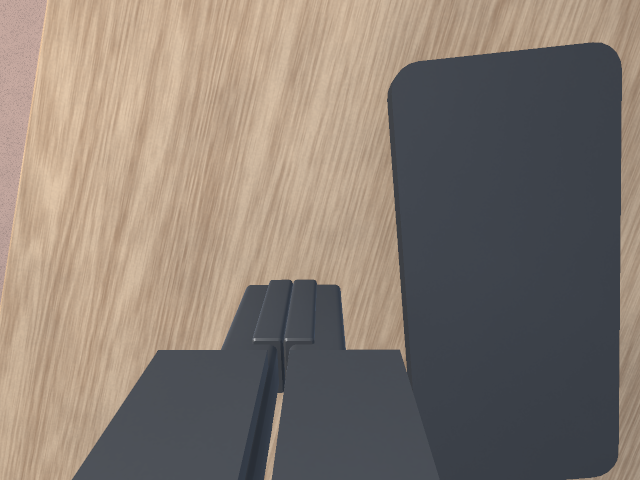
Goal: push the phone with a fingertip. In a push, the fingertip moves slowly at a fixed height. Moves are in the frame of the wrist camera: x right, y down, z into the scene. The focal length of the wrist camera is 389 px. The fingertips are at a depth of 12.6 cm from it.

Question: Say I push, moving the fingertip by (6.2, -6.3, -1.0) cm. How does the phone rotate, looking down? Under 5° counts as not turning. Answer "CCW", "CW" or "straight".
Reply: CW

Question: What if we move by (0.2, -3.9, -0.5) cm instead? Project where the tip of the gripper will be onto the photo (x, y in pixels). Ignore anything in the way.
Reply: (299, 179)

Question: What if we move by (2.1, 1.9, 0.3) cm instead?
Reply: (359, 356)

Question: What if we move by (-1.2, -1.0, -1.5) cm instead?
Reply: (248, 275)

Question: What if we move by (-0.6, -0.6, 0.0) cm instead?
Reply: (276, 283)
